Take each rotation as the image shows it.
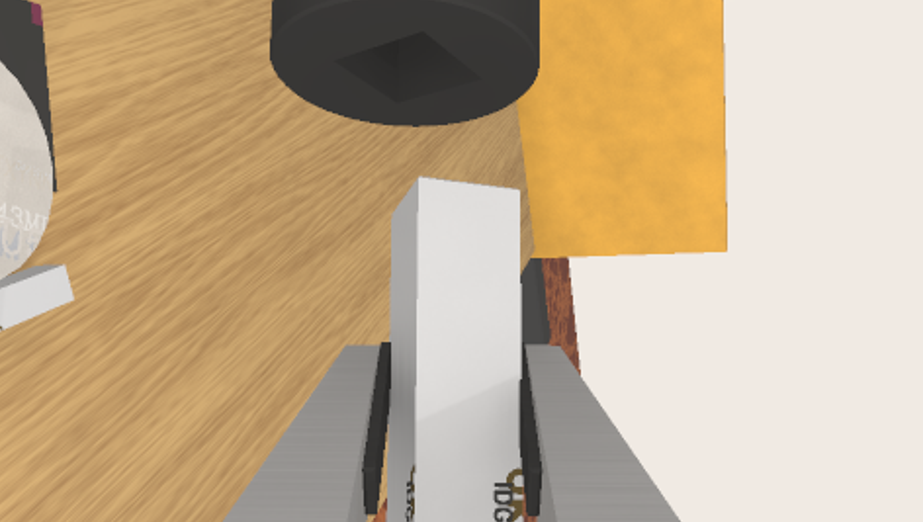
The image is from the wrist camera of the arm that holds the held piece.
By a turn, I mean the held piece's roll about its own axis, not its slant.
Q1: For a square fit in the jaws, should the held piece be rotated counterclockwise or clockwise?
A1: counterclockwise
